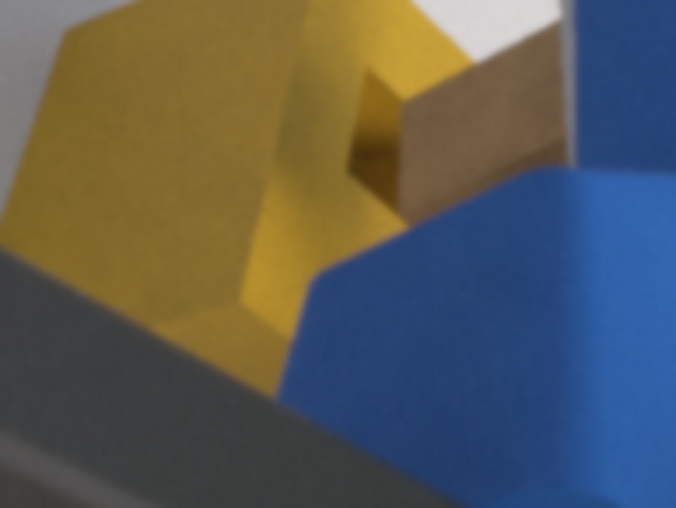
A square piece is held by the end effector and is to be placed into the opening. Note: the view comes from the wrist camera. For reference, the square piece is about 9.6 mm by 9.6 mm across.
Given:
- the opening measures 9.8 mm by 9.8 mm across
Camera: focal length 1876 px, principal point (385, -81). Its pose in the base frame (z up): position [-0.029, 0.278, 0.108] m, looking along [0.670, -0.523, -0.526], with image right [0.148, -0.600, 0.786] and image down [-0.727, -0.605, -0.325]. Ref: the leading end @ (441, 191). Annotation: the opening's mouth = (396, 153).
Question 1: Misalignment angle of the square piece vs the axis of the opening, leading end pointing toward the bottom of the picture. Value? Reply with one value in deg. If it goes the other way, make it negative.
8
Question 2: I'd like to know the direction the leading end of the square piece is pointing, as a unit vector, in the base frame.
[-0.11, -0.08, -0.99]
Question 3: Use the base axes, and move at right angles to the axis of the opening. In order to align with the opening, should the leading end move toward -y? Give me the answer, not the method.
Yes
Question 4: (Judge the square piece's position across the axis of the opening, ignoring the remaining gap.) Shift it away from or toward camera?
Away
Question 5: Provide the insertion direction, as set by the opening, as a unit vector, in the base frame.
[0.00, 0.00, -1.00]
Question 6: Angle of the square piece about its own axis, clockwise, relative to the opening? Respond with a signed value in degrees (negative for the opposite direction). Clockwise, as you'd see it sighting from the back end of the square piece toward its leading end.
-4
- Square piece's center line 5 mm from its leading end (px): (497, 164)
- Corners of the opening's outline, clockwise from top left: (366, 64), (443, 135), (426, 242), (345, 171)
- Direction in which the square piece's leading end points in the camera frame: [-0.75, 0.45, 0.49]
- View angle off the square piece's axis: 58 deg
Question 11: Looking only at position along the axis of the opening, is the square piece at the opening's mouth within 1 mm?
No
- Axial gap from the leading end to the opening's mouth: 7.5 mm
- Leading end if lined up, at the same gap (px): (477, 126)
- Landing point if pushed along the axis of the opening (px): (358, 217)
